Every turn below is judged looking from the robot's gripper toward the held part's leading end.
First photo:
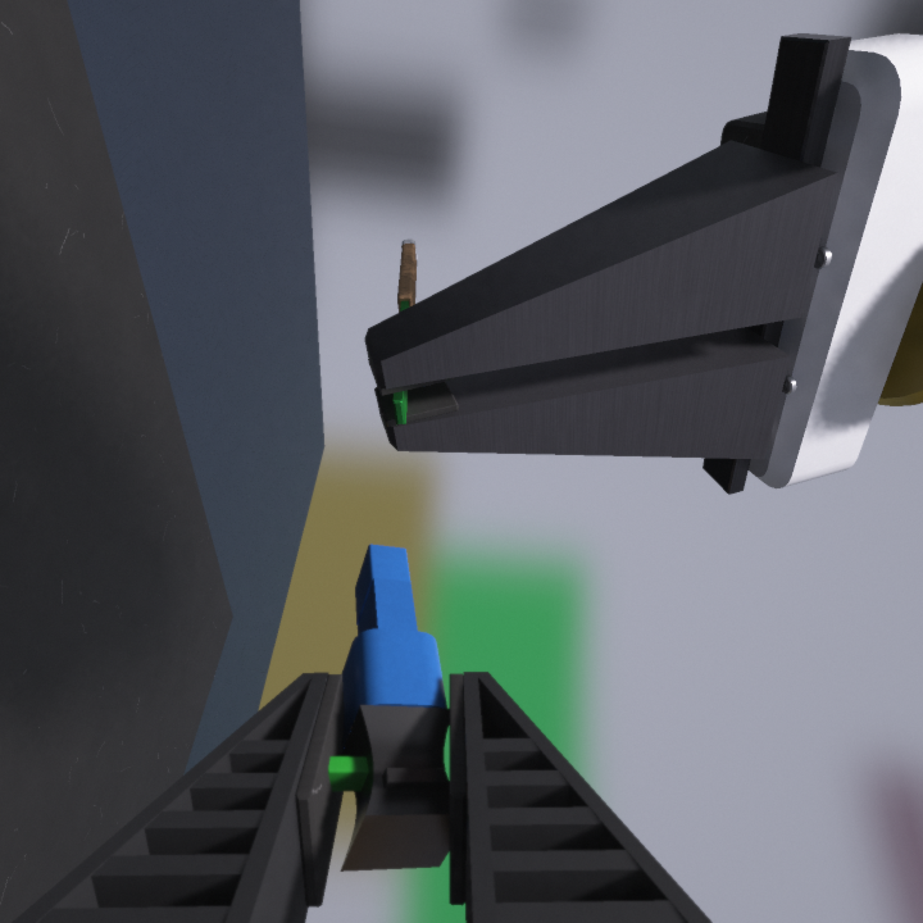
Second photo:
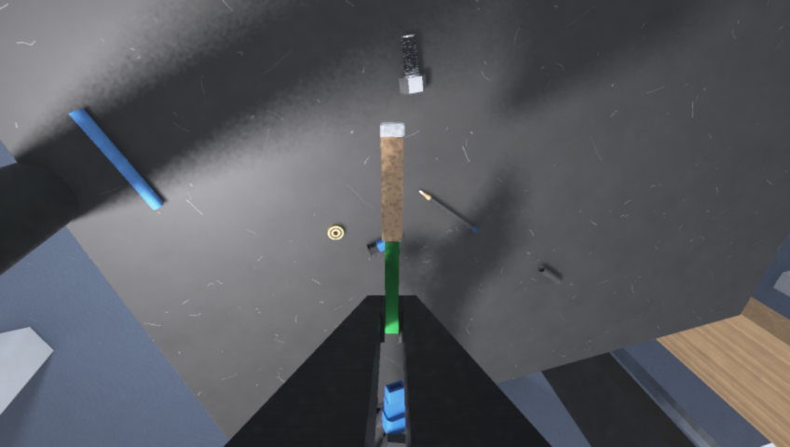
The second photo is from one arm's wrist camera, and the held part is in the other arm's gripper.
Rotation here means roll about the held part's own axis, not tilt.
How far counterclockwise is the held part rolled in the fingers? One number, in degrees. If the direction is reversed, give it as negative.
-17
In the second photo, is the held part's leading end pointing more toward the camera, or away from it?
toward
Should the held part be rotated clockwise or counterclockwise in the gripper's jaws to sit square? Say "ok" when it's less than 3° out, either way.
counterclockwise
